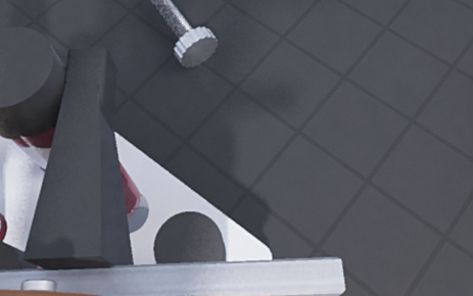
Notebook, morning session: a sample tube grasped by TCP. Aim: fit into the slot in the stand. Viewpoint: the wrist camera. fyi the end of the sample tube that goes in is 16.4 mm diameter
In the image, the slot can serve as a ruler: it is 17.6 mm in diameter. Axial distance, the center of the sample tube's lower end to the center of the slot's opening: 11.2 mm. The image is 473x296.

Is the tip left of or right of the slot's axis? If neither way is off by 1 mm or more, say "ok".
ok
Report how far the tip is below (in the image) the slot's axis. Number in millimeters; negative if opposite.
-1.3
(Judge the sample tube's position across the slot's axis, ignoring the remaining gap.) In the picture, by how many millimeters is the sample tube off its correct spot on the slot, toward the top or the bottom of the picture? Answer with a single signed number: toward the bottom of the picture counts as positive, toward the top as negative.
-1.3 mm
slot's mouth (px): [127, 211]
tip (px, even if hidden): [119, 200]
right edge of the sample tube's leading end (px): [138, 200]
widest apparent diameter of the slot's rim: 46 px
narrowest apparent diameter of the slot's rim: 41 px
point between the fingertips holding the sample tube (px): [33, 63]
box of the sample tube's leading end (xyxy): [100, 182, 138, 219]
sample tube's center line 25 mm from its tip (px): [102, 179]
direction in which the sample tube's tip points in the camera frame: [0.06, 0.48, 0.88]
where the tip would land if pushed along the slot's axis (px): [126, 208]
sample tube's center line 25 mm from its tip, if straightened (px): [102, 179]
